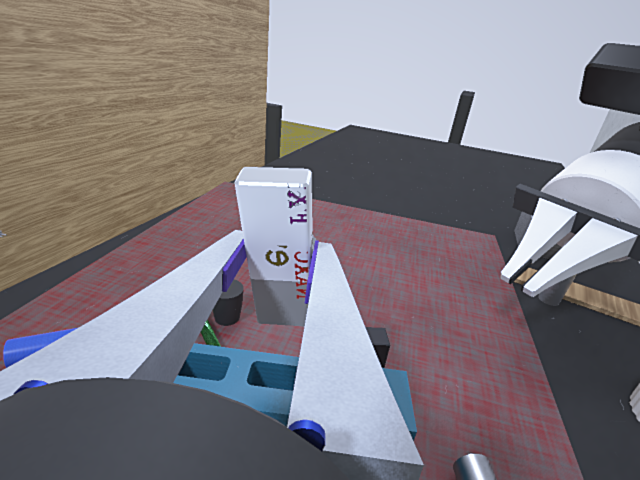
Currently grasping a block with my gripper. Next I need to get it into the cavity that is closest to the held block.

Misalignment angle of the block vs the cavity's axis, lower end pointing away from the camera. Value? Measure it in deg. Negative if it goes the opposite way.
8
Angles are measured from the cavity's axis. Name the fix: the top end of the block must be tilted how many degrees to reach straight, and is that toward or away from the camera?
8 degrees away from the camera
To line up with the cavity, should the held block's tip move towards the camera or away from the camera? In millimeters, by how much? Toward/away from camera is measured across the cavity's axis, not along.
0.2 mm away
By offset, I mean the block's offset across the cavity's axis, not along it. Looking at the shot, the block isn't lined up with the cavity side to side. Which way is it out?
Right
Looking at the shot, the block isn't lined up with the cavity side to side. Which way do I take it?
Left
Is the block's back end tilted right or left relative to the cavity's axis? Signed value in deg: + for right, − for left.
-6
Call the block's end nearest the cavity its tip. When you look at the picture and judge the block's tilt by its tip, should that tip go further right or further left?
The tip should go further left.
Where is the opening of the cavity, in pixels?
[276, 375]
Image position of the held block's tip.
[286, 315]
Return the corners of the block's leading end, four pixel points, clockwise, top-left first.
[263, 305], [312, 308], [310, 326], [258, 323]
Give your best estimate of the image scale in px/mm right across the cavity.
2.0
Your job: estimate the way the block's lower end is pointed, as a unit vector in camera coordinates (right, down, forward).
[0.00, 0.80, 0.60]
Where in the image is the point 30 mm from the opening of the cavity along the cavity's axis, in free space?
[279, 330]
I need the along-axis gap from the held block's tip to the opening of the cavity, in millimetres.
39.2
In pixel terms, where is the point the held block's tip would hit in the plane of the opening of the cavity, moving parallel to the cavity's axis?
[281, 376]
